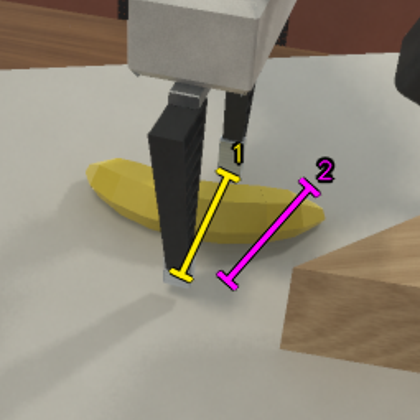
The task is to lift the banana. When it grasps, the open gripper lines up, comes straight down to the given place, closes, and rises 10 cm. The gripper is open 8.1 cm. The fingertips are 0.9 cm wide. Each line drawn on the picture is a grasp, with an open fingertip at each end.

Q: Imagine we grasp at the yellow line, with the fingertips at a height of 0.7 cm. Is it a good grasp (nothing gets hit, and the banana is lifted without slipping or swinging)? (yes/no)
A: yes
